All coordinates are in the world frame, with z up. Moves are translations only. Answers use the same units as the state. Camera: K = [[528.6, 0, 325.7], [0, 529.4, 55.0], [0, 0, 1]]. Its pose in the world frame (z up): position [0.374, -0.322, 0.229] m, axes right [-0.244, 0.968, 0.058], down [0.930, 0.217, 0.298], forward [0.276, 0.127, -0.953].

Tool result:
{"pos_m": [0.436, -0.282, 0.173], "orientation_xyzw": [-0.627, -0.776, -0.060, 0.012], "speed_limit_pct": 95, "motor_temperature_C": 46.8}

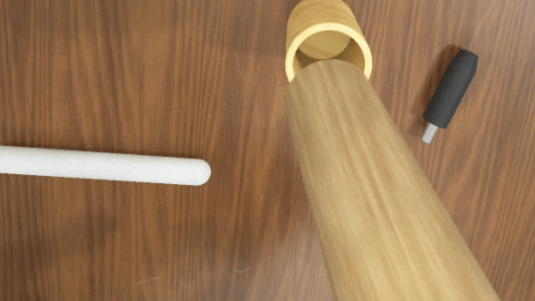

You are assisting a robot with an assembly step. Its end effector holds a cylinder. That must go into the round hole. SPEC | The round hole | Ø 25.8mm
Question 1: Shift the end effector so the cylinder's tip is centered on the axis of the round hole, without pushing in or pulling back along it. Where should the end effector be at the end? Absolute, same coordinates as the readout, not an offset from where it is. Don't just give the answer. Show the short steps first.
Now at [0.436, -0.282, 0.173]
Move by [0.001, 0.003, 0.000]
x: 0.436 + 0.001 = 0.437
y: -0.282 + 0.003 = -0.279
z: 0.173 + 0.000 = 0.173
Answer: [0.437, -0.279, 0.173]
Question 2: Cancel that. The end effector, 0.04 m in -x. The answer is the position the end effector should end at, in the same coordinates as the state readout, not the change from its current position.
[0.396, -0.282, 0.173]
